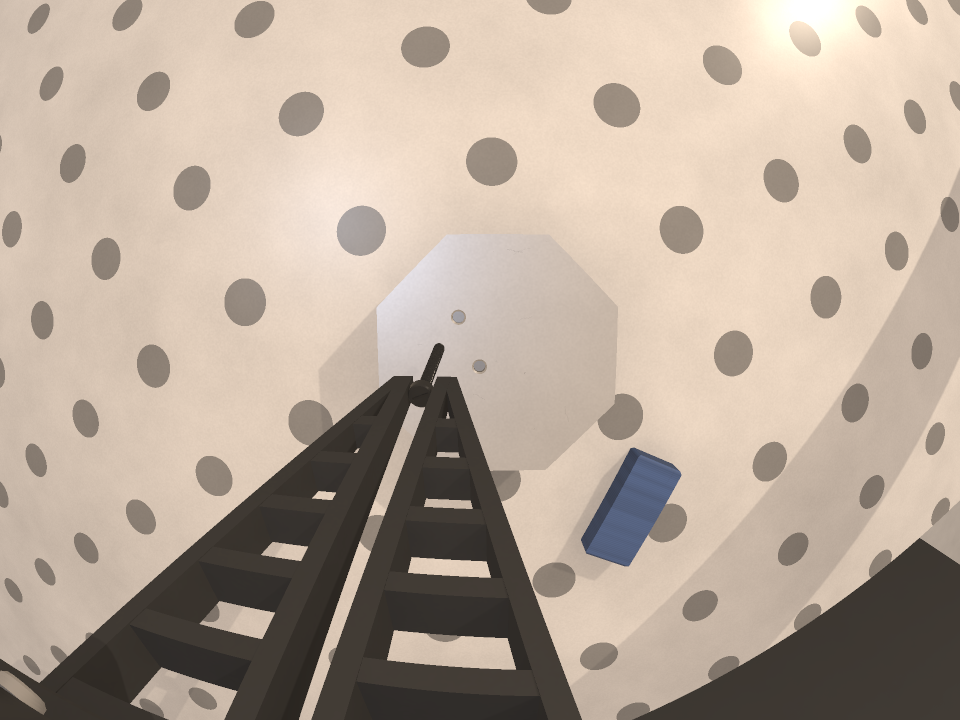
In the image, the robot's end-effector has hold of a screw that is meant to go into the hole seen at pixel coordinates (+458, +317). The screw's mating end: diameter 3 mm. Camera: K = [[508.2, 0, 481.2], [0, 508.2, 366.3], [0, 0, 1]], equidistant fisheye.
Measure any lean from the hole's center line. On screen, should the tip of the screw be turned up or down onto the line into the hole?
down

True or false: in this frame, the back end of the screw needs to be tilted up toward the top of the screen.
True

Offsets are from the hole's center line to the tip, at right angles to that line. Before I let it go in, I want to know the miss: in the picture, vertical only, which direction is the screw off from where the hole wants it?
Down

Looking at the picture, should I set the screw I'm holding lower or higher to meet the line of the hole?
higher

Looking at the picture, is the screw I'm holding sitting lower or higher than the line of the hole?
lower

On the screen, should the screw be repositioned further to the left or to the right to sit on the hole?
It should be repositioned further to the right.

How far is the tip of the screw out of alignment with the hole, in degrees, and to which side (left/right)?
5 degrees, right
